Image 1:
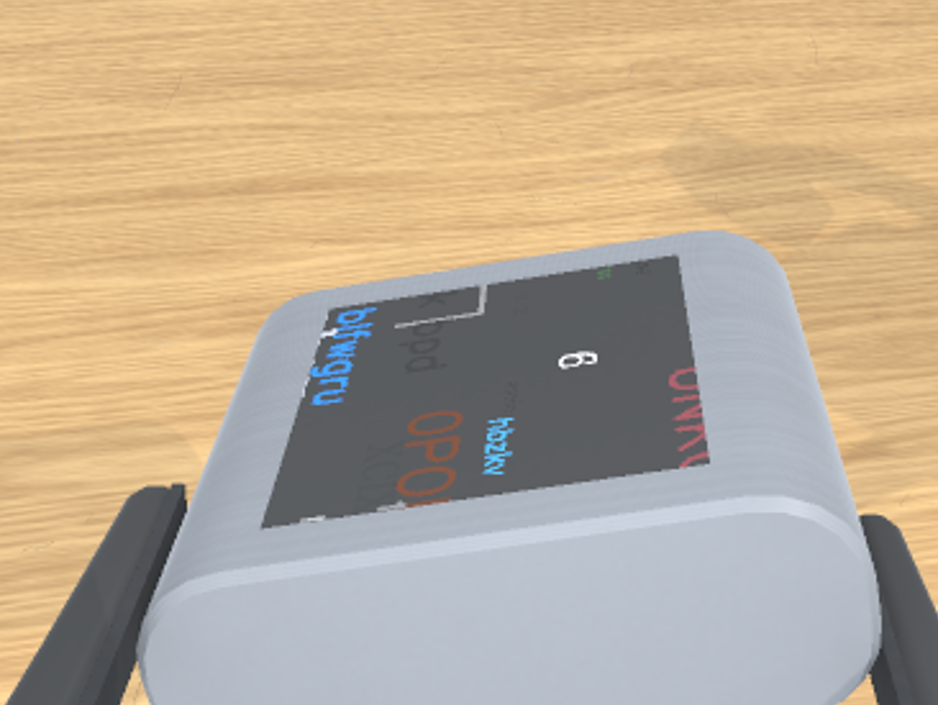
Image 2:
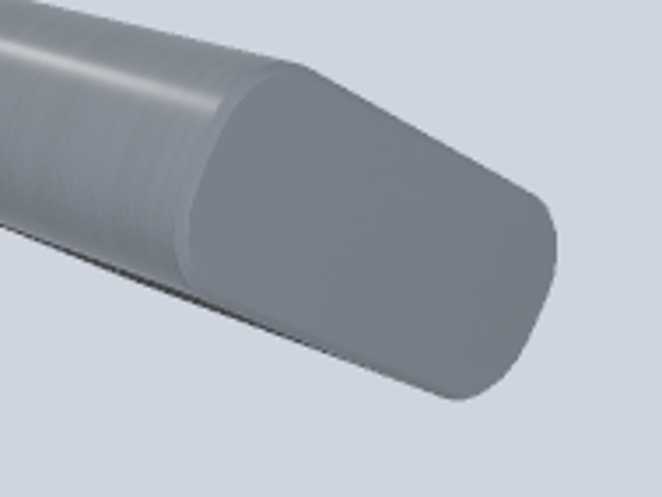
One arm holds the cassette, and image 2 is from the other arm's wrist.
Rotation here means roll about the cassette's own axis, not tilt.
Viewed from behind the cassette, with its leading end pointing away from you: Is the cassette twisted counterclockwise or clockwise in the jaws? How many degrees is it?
13 degrees counterclockwise
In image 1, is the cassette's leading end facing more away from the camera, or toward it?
Away
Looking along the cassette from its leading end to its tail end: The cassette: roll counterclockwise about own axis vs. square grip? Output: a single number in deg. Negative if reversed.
-13
